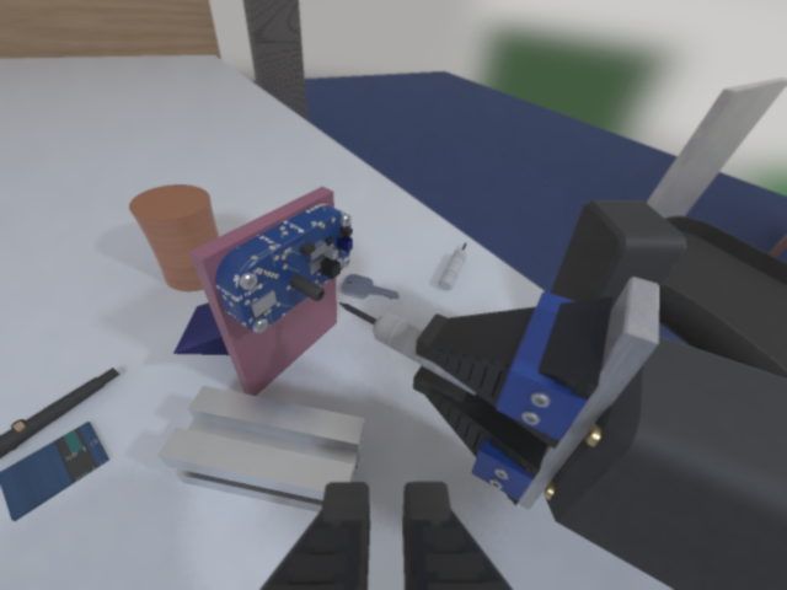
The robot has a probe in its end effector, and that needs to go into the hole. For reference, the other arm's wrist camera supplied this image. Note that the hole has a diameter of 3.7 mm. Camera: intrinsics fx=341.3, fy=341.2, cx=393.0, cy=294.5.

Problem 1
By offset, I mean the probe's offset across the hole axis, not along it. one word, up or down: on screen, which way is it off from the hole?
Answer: up
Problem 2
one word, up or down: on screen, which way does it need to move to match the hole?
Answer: down
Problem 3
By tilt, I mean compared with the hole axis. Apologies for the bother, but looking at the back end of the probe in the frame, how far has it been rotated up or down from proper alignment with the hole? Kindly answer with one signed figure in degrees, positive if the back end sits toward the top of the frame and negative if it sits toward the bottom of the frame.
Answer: +1.7°
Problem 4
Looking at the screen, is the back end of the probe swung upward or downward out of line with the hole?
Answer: upward
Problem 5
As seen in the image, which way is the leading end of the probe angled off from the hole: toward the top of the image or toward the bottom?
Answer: bottom
